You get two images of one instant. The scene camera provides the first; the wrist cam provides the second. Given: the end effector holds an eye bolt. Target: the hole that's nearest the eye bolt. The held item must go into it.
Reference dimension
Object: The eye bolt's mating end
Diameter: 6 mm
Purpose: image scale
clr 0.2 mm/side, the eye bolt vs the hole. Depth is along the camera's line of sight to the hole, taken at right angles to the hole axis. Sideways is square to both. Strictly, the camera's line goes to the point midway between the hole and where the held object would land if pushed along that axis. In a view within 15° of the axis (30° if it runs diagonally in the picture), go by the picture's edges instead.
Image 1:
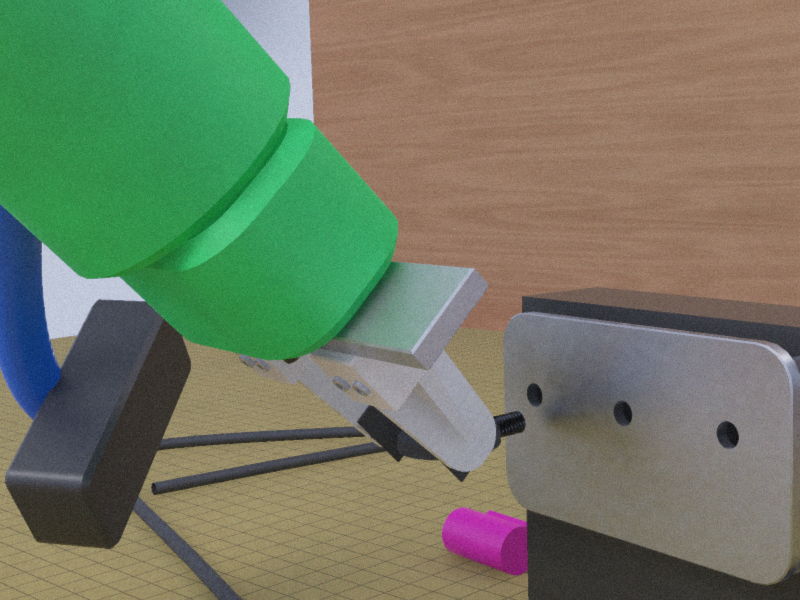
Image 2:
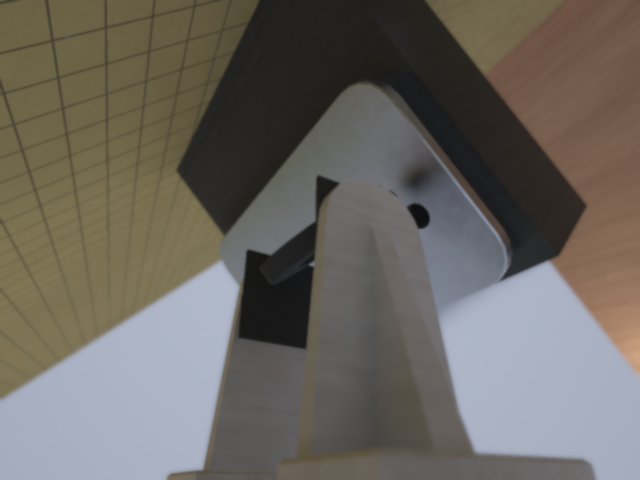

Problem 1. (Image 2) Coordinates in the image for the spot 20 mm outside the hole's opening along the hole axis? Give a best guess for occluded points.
(369, 255)

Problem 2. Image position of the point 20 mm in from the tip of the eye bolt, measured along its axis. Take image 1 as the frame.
(456, 436)

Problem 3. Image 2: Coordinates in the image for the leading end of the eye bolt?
(387, 202)

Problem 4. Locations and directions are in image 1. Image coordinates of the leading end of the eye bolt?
(519, 421)

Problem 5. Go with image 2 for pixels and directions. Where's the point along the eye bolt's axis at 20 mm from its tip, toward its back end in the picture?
(334, 232)

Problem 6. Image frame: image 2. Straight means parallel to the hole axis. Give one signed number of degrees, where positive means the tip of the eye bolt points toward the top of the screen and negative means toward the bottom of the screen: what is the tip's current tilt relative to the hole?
-3

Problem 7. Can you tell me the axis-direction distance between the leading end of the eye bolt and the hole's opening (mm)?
5.3 mm

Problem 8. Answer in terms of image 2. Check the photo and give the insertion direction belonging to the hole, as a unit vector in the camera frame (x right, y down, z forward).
[0.61, -0.42, 0.67]

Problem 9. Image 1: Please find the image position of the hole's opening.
(534, 395)

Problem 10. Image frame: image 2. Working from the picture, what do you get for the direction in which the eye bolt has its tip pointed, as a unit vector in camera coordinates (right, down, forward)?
[0.61, -0.34, 0.72]

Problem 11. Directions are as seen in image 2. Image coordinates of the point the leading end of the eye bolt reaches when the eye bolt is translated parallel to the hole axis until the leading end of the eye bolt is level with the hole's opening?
(400, 193)

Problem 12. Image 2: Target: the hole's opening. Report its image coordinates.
(417, 216)

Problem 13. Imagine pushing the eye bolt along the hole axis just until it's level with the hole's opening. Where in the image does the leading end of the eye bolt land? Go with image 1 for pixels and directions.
(534, 418)

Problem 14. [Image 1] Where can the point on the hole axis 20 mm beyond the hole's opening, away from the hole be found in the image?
(475, 405)

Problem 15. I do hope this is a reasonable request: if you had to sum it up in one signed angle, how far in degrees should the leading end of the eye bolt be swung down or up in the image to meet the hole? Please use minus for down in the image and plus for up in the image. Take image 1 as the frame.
-2°

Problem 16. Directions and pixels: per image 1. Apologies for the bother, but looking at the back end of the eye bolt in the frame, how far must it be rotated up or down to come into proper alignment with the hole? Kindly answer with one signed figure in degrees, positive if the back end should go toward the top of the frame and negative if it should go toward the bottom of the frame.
+2°

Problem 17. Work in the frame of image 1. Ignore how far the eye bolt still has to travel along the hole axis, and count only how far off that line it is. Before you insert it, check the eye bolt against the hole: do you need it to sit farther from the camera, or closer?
Closer

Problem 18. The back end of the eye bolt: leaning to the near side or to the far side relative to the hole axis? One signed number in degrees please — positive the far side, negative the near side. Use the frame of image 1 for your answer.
5

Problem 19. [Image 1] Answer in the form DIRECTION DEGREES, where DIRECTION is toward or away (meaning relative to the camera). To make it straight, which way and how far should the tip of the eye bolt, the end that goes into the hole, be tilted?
away 5
